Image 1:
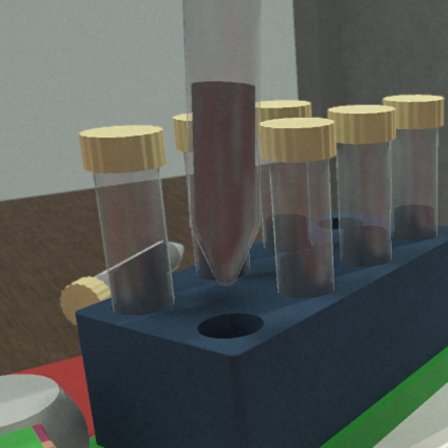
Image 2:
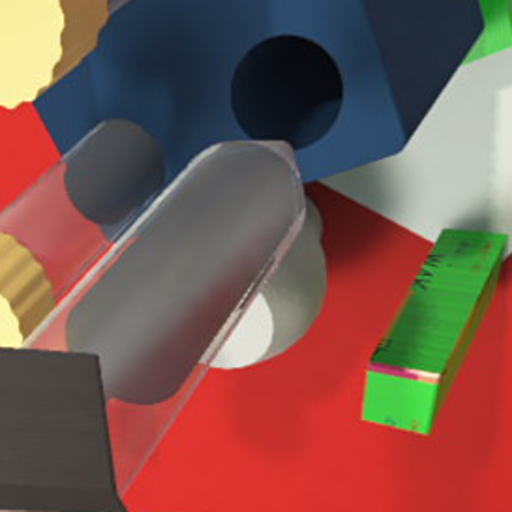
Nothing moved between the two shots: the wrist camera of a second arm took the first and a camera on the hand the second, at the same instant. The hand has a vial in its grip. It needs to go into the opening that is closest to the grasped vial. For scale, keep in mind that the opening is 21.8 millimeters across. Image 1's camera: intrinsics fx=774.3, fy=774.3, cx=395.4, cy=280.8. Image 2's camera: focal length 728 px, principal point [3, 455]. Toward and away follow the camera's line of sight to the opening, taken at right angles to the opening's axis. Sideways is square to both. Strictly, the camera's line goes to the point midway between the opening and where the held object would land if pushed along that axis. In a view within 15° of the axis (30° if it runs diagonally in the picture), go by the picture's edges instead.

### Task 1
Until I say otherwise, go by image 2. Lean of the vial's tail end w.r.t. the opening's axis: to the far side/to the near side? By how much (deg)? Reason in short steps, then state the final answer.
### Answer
If it were straight, the vial would be seen about 33° from end-on
It's seen about 29° from end-on
Its tail end leans 33 - 29 = 4° to the near side, so its tip points to the far side
So: near side, 4°
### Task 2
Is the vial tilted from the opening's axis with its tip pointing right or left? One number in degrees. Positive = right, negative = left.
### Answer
-1
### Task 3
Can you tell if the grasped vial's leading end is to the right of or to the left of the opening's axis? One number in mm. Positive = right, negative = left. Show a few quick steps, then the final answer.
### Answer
Tip at [278, 155], opening at [284, 96]
Gap along the axis ≈ 17.4 mm
Pushed straight in, it lands at [315, 111]
Its miss has a component of 33.9 px right
Scale that way ≈ 5.24 px/mm
Offset = 33.9 / 5.24 = 6.5 mm
So: 6.5
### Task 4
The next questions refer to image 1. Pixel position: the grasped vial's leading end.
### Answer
[226, 282]
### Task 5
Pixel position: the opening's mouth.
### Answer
[230, 325]
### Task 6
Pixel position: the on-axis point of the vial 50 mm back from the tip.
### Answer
[223, 124]
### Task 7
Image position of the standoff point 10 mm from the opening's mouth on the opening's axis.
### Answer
[228, 297]
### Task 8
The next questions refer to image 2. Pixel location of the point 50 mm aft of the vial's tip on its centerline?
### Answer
[158, 306]
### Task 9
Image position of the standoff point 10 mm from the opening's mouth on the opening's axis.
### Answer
[262, 119]
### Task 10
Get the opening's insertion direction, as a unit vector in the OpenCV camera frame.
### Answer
[0.58, -0.67, 0.46]
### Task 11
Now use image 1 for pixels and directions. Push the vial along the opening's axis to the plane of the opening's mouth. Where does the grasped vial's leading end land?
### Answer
[230, 333]
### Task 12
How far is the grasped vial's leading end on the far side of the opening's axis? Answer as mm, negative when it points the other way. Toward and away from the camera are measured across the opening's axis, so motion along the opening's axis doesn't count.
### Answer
-6.7
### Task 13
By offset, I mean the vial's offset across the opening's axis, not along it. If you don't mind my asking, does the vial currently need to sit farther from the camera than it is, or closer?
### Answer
farther
